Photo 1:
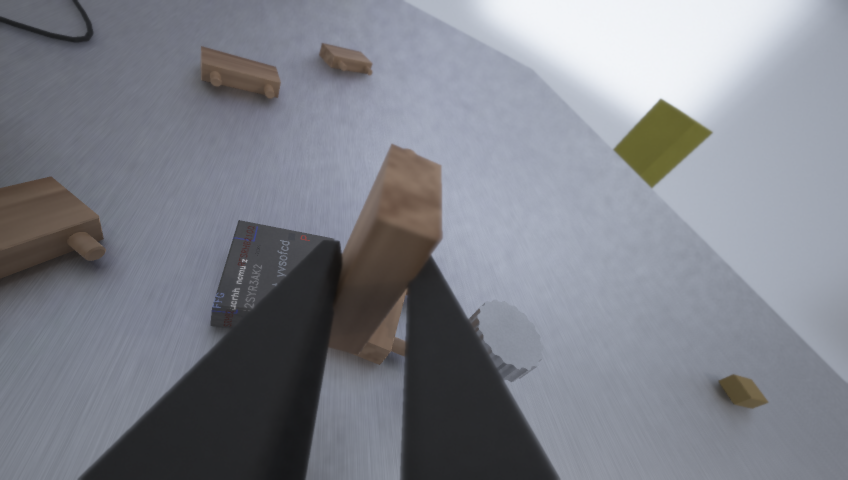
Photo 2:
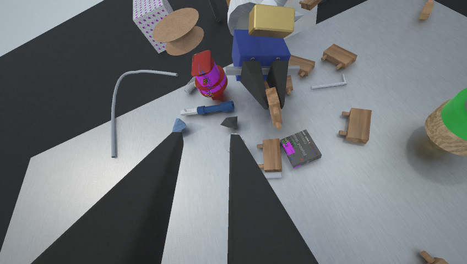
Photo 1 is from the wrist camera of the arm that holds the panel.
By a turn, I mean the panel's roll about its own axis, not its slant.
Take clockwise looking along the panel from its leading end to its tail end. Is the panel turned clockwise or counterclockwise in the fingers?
Counterclockwise

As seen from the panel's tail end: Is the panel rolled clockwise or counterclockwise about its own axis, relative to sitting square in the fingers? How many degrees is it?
Clockwise, 22°

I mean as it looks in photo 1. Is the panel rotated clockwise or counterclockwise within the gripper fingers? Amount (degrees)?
Clockwise, 22°
